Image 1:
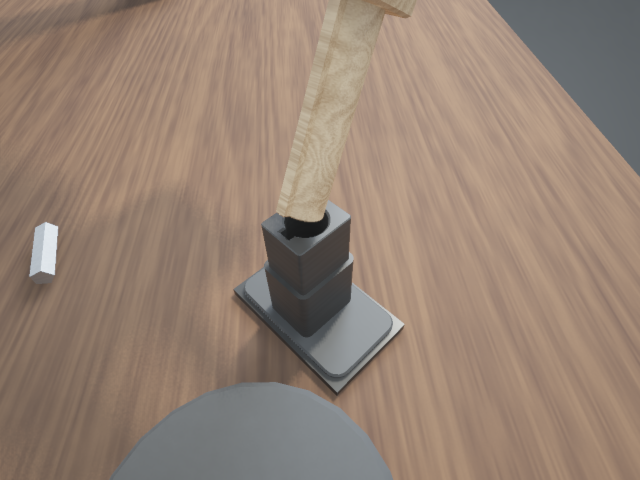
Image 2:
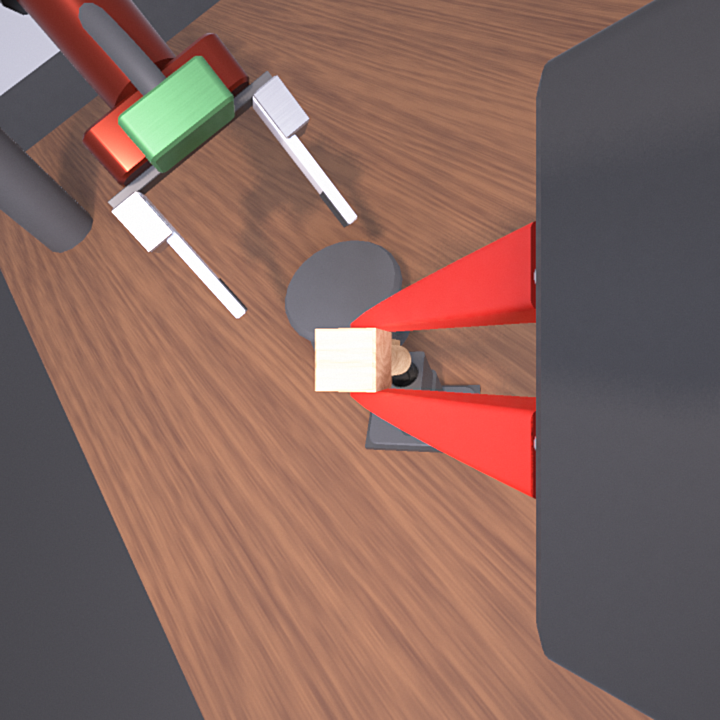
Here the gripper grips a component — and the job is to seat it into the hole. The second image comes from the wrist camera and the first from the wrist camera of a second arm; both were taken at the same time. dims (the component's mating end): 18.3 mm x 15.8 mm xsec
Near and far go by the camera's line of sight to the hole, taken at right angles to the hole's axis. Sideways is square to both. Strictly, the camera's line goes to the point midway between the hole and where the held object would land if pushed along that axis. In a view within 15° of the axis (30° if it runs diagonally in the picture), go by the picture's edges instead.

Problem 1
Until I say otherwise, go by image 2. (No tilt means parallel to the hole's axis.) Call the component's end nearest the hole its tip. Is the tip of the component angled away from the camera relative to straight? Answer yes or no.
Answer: yes

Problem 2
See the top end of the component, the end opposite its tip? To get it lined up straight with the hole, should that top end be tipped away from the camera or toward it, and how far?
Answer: Away from the camera, 28 degrees.

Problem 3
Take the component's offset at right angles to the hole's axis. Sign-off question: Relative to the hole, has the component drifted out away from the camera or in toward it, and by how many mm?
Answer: Out away from the camera, 4.1 mm

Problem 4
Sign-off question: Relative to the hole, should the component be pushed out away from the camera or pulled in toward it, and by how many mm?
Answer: In toward the camera, 4.1 mm
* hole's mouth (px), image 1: (306, 219)
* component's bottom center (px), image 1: (301, 212)
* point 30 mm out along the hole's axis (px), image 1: (302, 154)
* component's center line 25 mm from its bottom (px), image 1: (320, 143)
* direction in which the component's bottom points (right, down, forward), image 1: [-0.27, 0.87, 0.41]
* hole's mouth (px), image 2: (402, 372)
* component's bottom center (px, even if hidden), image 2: (396, 359)
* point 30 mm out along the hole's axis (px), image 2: (388, 345)
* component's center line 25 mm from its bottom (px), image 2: (386, 359)
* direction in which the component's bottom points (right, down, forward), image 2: [0.27, 0.00, 0.96]
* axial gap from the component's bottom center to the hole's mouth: 7.9 mm
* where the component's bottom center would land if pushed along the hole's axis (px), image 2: (400, 366)
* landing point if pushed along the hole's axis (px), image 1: (302, 227)
